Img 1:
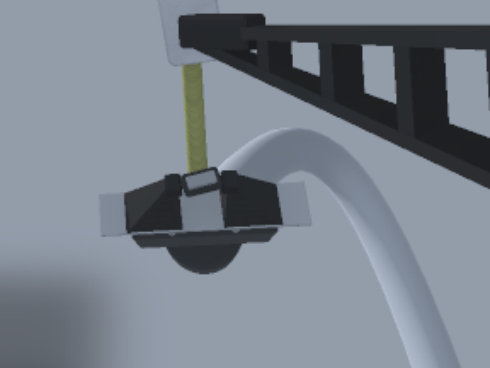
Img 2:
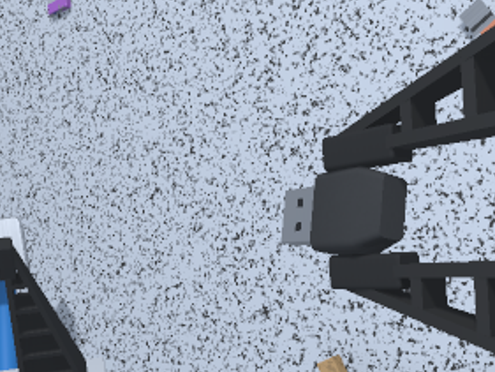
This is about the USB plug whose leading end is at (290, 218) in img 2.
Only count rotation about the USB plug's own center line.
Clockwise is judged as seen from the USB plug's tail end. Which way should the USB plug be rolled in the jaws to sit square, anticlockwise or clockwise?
Anticlockwise
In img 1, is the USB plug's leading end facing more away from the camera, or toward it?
Toward
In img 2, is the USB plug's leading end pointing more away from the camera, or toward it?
Away
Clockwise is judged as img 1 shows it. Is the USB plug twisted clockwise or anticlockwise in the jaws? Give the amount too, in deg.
Anticlockwise, 10°
